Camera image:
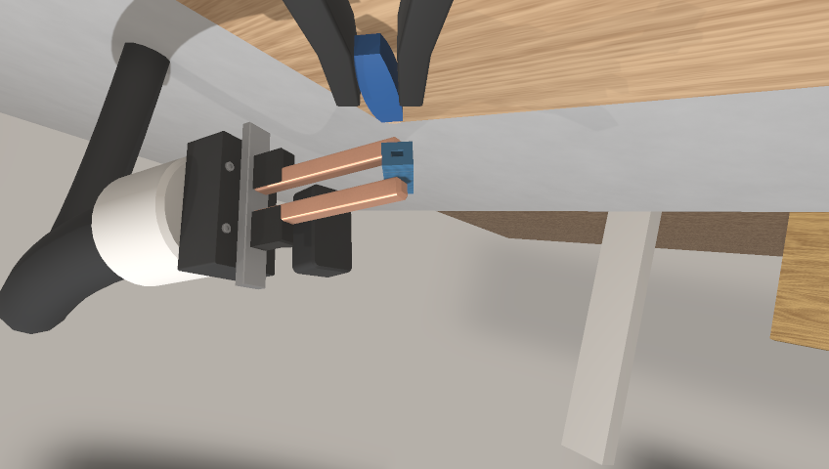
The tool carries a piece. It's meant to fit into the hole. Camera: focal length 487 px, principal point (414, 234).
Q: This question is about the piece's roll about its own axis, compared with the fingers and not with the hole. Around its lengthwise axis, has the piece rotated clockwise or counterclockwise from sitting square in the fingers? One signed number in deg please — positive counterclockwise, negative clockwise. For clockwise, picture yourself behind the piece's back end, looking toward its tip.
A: 0

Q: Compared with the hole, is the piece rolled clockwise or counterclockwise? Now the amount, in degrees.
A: clockwise, 3°

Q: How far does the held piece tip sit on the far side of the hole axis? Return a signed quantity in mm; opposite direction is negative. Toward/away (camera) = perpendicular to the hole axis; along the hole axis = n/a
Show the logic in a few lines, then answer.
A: Tip at (395, 121), hole at (397, 153)
Gap along the axis ≈ 24.9 mm
Pushed straight in, it lands at (396, 149)
Its miss has a component of 4.2 px to the far side
Scale that way ≈ 2.1 px/mm
Offset = 4.2 / 2.1 = 2.0 mm
Final answer: 2.0
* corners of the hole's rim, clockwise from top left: (391, 150), (403, 150), (403, 155), (391, 156)
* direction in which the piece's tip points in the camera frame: [0.14, 0.26, 0.96]
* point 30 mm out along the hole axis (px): (394, 119)
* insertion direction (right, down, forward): [-0.01, 0.27, 0.96]
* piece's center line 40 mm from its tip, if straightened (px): (390, 57)
